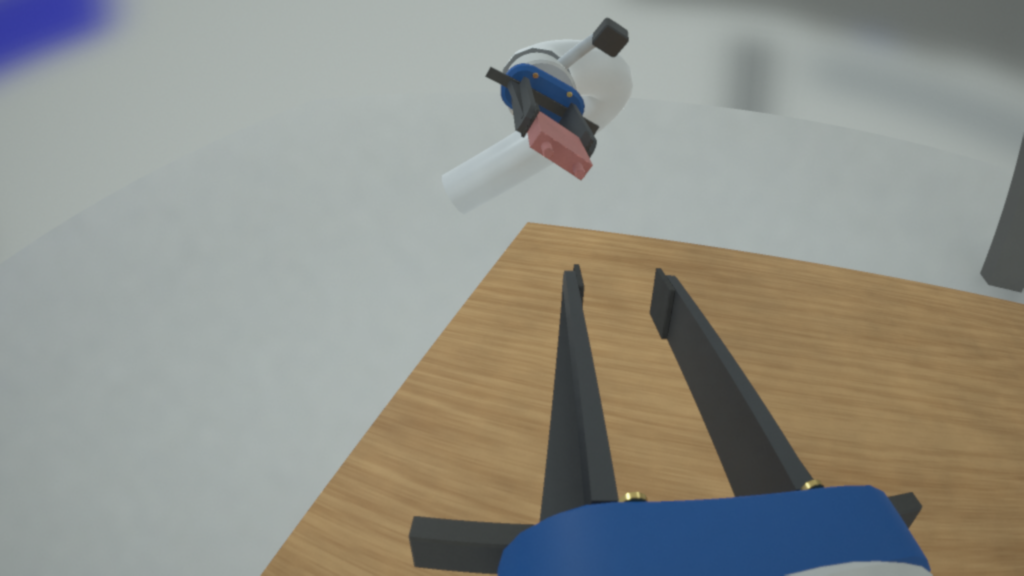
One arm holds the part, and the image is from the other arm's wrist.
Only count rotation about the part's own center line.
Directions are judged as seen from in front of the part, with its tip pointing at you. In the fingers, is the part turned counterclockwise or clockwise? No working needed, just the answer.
Clockwise
